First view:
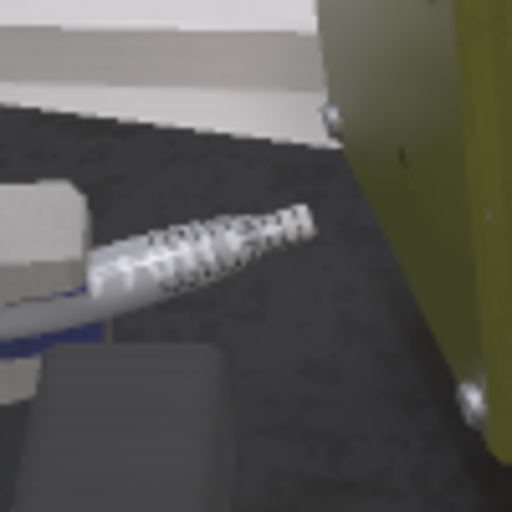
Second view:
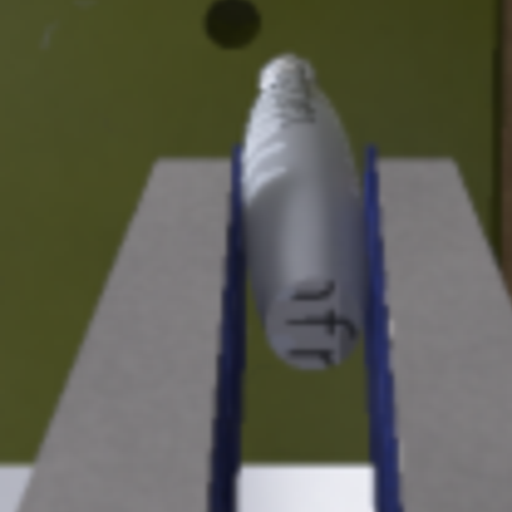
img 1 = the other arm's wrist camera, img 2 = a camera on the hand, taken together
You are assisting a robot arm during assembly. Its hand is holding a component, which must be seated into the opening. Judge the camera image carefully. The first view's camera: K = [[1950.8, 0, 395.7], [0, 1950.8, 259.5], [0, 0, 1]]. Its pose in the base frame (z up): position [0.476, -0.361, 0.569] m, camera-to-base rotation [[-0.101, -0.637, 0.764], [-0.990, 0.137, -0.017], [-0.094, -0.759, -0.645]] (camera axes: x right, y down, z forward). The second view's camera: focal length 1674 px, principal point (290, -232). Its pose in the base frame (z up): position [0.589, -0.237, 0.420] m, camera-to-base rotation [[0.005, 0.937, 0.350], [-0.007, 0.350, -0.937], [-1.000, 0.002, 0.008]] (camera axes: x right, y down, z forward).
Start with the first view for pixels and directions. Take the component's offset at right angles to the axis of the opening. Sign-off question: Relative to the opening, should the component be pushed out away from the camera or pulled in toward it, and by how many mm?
In toward the camera, 4.0 mm
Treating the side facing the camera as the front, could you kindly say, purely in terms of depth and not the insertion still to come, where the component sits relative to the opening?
Behind it
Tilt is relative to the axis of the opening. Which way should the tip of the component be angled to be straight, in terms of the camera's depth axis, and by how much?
Away from the camera, 2°
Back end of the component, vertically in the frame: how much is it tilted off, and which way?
2°, down
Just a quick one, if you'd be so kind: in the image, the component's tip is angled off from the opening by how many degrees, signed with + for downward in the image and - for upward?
-2°
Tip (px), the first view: (310, 220)
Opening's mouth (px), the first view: (405, 166)
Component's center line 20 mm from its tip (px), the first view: (151, 268)
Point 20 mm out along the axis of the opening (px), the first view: (244, 209)
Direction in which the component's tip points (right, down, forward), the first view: [0.95, -0.29, 0.14]
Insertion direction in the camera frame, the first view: [0.95, -0.26, 0.17]
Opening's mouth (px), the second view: (232, 23)
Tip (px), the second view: (289, 82)
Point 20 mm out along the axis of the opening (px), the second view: (221, 103)
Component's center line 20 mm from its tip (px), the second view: (299, 181)
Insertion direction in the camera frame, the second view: [0.01, -0.16, 0.99]
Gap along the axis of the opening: 12.3 mm
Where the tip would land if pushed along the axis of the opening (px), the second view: (290, 34)
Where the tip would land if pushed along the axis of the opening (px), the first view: (406, 194)
